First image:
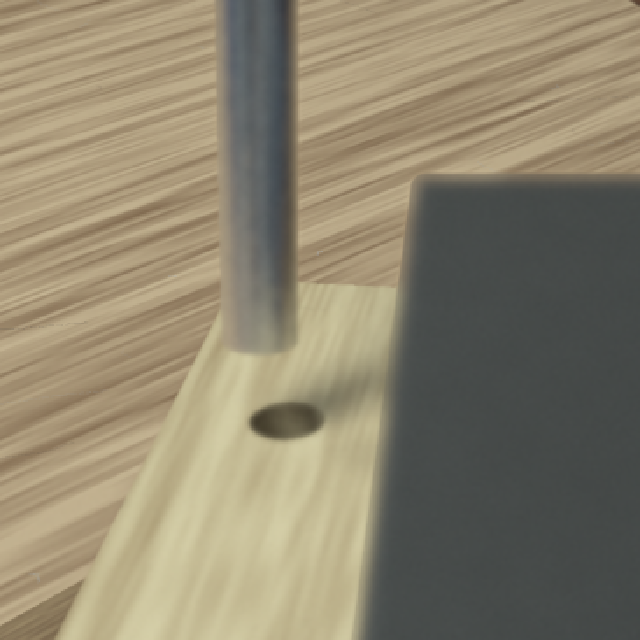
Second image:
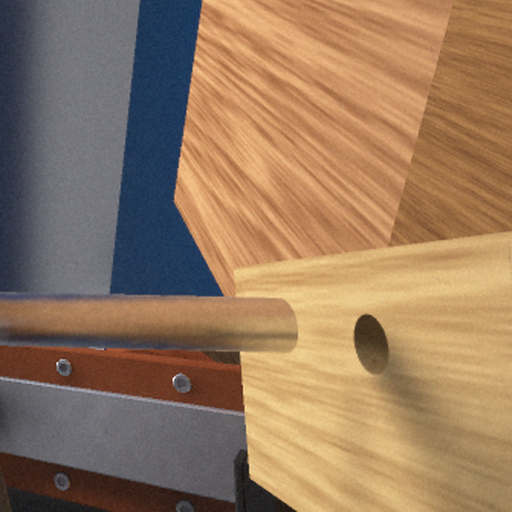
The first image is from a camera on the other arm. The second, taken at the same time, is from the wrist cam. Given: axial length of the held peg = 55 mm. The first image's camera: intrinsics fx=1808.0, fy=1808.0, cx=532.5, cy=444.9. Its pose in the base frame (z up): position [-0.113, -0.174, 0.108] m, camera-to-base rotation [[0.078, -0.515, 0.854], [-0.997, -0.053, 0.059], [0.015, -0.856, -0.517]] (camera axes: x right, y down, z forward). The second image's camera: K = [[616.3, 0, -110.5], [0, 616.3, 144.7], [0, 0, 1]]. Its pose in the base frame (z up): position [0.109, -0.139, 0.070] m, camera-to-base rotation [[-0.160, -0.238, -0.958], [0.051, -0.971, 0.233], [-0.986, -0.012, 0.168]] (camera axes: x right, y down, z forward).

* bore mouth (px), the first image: (287, 420)
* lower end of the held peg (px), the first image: (260, 341)
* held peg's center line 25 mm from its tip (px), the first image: (257, 52)
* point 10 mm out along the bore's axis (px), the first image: (280, 321)
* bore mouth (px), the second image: (370, 344)
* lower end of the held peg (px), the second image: (282, 325)
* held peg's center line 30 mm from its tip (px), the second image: (35, 319)
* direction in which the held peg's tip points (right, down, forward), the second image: [1.00, 0.01, -0.05]
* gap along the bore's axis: 8.8 mm
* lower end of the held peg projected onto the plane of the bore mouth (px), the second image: (361, 329)
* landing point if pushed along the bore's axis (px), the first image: (266, 428)
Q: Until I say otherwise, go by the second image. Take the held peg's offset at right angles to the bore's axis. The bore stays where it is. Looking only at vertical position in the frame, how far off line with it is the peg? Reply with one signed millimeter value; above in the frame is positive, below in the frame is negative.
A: +1.6 mm
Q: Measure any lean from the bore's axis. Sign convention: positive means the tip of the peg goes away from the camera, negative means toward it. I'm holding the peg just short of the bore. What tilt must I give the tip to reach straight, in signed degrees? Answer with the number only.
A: -6
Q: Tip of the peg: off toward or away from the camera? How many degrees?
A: Away, 6°
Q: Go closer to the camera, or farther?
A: Closer.
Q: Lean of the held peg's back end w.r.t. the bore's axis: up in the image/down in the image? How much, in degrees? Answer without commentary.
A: down, 2 degrees
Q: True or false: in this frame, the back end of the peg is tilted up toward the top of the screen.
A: False
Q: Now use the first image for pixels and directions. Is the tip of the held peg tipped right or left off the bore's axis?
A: left
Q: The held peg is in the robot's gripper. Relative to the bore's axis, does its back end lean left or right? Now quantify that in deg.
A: right, 3 degrees
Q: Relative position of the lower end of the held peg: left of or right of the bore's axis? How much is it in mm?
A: left, 1.9 mm
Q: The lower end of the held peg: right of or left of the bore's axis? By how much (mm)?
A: left, 1.9 mm
